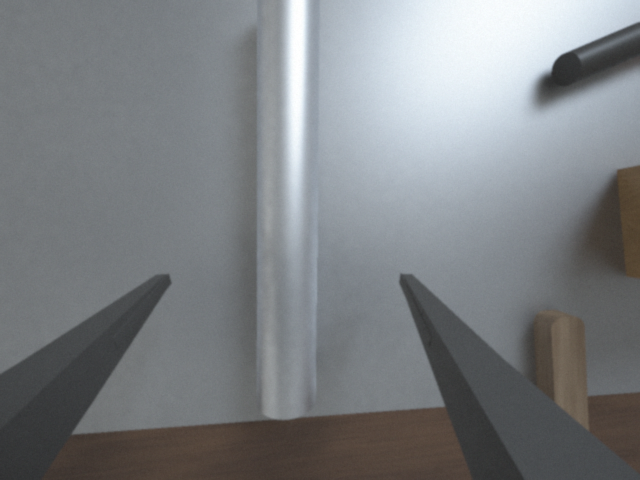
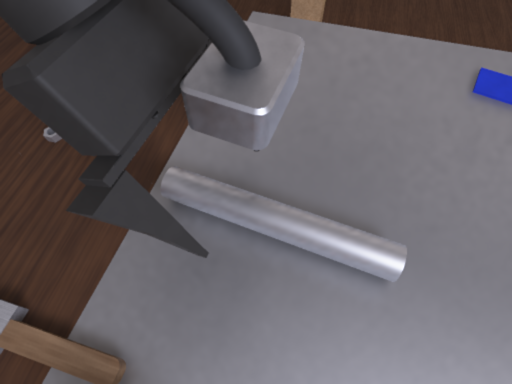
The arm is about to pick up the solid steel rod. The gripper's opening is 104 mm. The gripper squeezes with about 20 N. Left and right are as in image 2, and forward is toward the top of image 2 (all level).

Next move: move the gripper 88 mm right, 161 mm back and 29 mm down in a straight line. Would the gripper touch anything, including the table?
Yes
